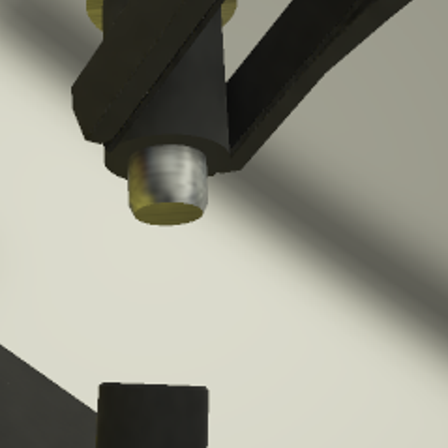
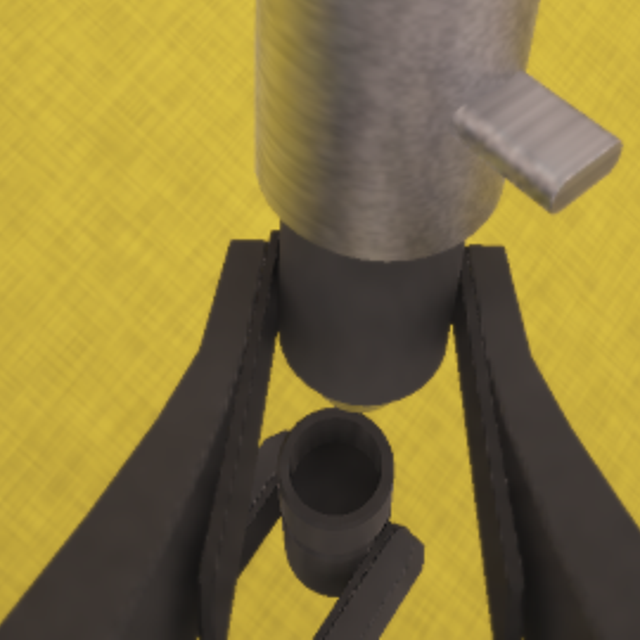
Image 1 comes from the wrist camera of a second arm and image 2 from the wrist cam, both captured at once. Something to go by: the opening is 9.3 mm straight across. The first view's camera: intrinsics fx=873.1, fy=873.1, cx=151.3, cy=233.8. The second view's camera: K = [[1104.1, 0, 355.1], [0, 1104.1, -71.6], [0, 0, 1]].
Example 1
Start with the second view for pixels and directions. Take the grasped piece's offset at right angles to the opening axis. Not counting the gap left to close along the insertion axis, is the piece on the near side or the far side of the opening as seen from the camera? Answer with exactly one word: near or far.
far
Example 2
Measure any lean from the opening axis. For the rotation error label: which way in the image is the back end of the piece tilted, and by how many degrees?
Right, 3°
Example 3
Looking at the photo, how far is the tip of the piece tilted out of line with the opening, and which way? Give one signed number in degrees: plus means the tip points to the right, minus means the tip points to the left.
-3°
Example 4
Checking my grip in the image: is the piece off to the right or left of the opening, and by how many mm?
Right, 2.1 mm
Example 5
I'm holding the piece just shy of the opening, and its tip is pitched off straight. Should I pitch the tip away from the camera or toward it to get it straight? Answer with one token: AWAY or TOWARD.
AWAY
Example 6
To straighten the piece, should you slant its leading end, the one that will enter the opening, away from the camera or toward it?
away
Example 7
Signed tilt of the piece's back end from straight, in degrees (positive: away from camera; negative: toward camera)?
+9°
